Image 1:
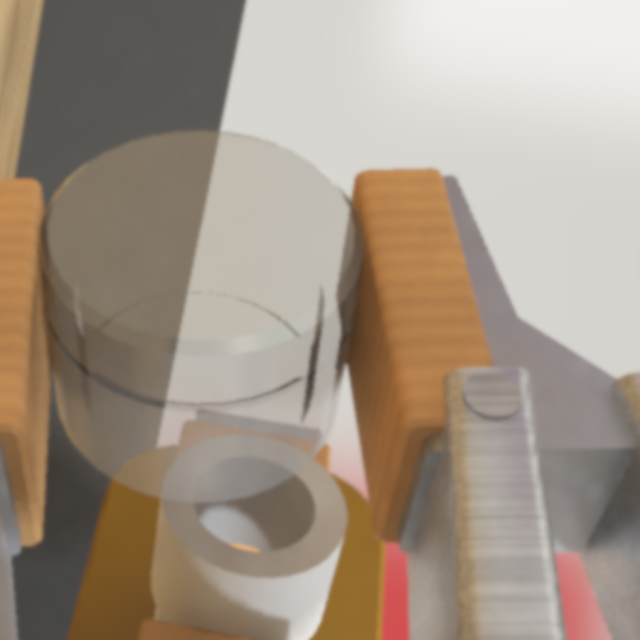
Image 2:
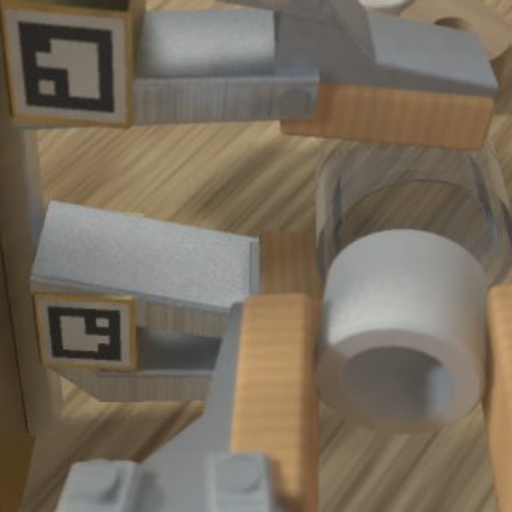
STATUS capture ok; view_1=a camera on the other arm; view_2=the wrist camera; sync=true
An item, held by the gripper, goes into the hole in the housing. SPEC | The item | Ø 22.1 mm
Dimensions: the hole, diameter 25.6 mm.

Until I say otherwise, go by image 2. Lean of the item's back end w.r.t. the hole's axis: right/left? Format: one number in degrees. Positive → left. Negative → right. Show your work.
Leading end at (406, 290)
10 mm back along its center line: (400, 344)
If it were straight, that would be at (412, 341)
The difference has a component of 12.0 px left
At about 7.72 px/mm, that's 12.0 / 7.72 = 1.6 mm
Its back end leans asin(1.6 / 10) = 9° that way, so its leading end points right
Final answer: 9
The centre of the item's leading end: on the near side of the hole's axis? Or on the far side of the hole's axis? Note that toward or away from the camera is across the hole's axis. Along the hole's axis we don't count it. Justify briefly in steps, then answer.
Image 2: leading end at (406, 290), hole at (415, 254)
Image 1: leading end at (253, 502), hole at (196, 382)
Let g be the gap along the axis, d the offset away from image 2's camera, and s the offset to the right in image 2
s ≈ -2.0 mm
In image 2 it looks 4.7 mm out along the axis: 0.63 g + 0.78 d + 0.01 s = 4.7
In image 1 it looks 13.9 mm out along the axis: 0.63 g - 0.19 d - 0.75 s = 13.9
Solving: g = 17.3 mm, d = -7.9 mm
Final answer: Near side
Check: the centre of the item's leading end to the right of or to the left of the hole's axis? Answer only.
Left
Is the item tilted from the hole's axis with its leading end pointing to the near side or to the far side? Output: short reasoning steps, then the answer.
If it were straight, the item would be seen about 41° from end-on
It's seen about 45° from end-on
Its back end leans 45 - 41 = 4° to the far side, so its leading end points to the near side
Final answer: Near side
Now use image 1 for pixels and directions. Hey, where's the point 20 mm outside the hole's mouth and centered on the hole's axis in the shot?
(194, 484)
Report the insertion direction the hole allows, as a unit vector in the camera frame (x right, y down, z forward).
[-0.06, -0.70, -0.71]
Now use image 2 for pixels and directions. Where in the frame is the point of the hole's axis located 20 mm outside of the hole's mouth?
(427, 342)
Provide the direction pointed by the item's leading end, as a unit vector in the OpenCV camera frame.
[0.15, -0.76, 0.63]
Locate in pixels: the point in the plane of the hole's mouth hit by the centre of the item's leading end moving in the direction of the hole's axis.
(397, 215)
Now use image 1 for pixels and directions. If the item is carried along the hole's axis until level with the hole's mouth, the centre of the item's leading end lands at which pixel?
(261, 412)
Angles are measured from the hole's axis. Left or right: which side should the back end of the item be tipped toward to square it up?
Right
